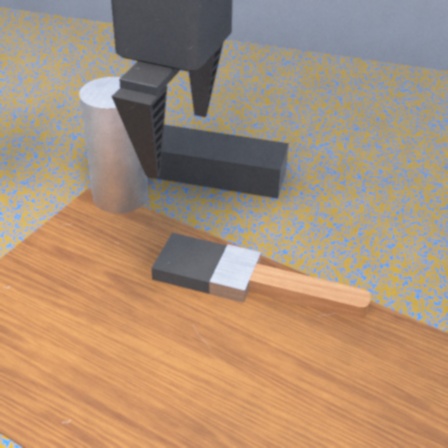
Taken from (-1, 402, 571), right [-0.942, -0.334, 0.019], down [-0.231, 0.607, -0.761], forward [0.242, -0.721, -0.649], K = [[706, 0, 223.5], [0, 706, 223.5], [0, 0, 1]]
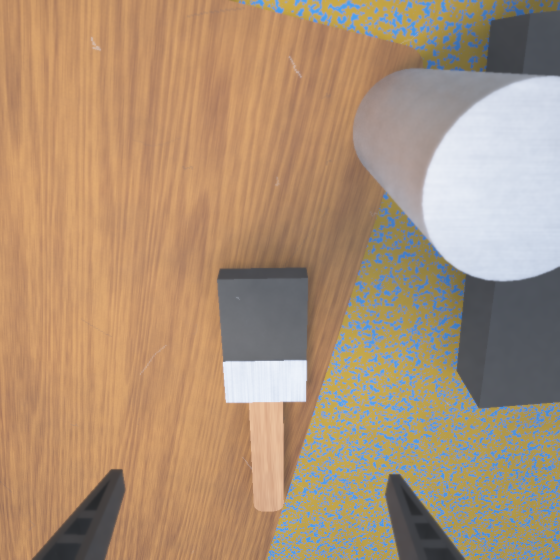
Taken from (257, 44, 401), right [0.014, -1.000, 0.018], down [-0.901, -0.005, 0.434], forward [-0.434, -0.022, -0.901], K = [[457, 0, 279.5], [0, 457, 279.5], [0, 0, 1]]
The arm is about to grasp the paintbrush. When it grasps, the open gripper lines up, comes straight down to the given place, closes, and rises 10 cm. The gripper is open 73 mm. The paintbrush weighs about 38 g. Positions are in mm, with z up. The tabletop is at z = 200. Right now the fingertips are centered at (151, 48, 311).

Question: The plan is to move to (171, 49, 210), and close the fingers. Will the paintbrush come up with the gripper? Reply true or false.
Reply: false
